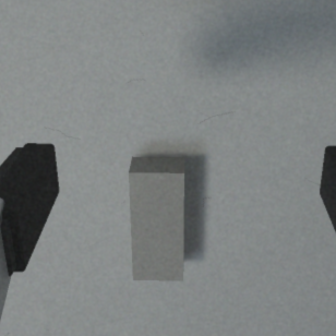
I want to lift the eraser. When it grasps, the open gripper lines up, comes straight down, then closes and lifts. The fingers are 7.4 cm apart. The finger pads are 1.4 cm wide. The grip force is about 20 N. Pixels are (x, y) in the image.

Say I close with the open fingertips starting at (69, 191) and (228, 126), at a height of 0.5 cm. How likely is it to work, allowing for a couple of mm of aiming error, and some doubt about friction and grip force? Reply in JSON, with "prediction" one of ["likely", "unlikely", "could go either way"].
{"prediction": "could go either way"}
